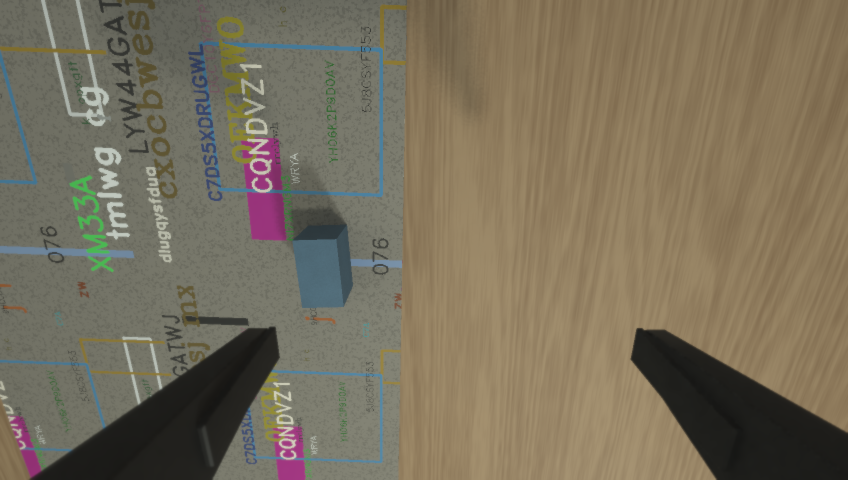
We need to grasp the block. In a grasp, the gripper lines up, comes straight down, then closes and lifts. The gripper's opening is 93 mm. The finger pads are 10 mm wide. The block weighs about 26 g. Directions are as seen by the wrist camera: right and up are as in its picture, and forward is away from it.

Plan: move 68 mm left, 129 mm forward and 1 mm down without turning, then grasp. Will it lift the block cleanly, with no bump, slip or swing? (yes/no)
yes
